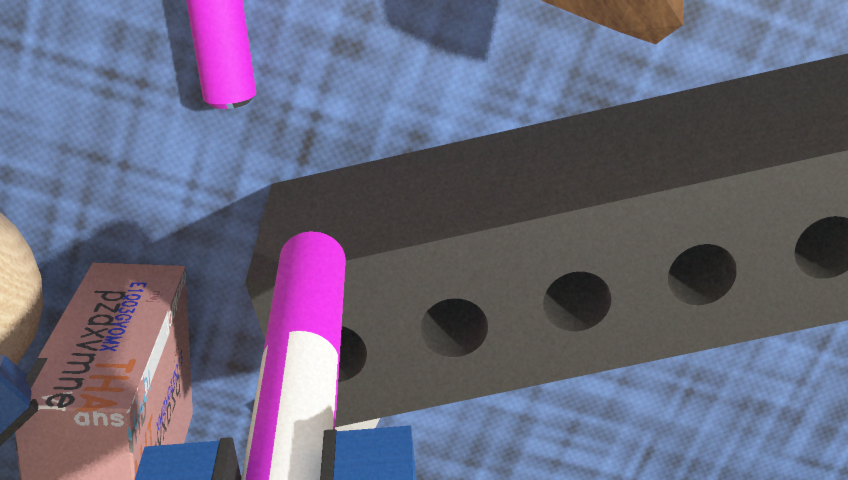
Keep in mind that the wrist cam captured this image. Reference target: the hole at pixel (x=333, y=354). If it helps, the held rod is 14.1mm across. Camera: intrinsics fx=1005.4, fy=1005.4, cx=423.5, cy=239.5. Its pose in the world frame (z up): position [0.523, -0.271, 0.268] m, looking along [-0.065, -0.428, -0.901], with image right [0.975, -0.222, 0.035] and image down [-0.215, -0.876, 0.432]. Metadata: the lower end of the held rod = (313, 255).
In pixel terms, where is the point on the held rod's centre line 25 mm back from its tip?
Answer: (305, 320)
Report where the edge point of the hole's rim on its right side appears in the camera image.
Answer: (366, 357)
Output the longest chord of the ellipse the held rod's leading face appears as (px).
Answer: 47
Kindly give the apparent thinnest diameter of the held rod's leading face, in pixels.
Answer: 40
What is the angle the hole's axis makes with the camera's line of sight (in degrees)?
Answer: 32
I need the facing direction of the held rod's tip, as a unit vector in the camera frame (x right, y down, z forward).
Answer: [-0.04, -0.49, 0.87]
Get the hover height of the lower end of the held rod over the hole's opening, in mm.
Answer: 11.0
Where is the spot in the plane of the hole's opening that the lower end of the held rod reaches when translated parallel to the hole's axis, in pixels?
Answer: (316, 234)
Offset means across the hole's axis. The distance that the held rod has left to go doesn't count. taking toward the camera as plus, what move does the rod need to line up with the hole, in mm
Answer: -31.4 mm
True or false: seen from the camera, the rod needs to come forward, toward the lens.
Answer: False
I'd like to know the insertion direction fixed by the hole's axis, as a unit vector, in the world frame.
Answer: [0.00, 0.00, -1.00]
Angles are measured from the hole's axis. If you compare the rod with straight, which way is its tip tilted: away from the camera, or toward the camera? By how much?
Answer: Toward the camera, 4 degrees
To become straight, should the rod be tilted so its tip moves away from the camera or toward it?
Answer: It should be tilted so its tip moves away from the camera.
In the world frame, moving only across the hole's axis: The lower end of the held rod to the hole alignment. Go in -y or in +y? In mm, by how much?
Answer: 31.8 mm -y
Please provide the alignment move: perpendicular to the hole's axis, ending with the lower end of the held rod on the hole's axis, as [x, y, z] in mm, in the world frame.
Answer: [-4.6, -31.8, 0.0]
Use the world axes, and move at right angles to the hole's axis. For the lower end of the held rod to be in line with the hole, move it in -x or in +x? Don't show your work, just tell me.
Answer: -x
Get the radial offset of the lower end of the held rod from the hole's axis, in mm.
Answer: 32.2
